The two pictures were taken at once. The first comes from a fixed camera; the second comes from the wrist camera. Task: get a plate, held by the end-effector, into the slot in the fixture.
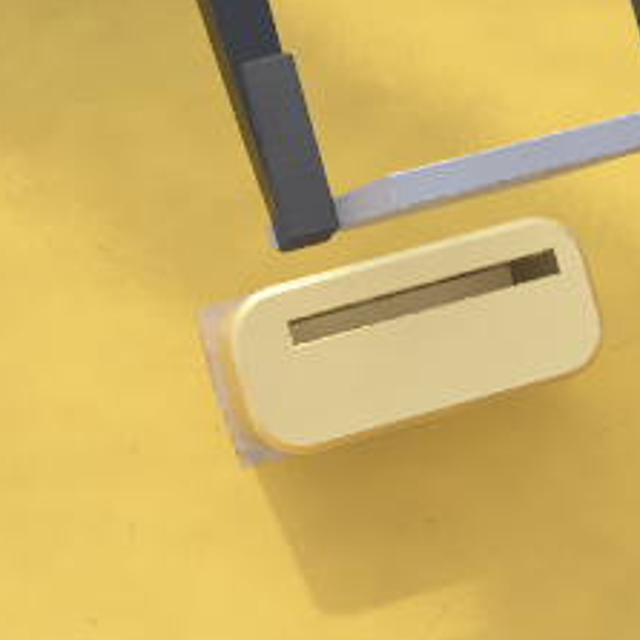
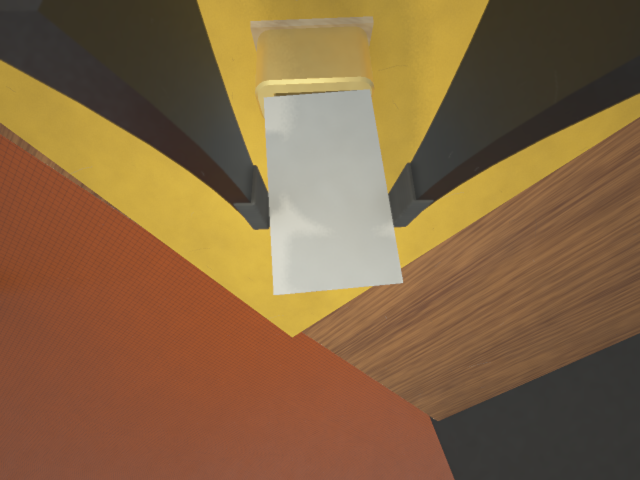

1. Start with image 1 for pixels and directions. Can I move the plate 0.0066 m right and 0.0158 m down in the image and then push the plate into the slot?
Not yet. Tilt the plate's rear end 4° left and 2° up in the image, pivoting on its leading end. Then make that move, and slide it straight in.
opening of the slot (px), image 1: (425, 296)
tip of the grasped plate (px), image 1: (409, 202)
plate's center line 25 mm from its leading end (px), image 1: (445, 190)
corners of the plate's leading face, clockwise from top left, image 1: (265, 227), (542, 156), (548, 179), (271, 250)
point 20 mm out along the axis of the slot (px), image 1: (446, 289)
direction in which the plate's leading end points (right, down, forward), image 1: [-0.21, 0.01, 0.98]
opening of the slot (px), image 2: (319, 95)
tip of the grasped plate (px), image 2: (317, 96)
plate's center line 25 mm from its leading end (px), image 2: (321, 139)
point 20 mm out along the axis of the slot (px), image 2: (320, 122)
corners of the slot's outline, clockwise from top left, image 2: (274, 93), (364, 90), (363, 97), (275, 100)
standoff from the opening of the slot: 0.0194 m
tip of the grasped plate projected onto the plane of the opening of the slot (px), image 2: (315, 67)
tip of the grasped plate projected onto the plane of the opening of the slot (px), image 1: (391, 214)

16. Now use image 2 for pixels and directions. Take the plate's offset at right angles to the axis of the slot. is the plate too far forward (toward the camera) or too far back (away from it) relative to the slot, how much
too far forward, 17.0 mm
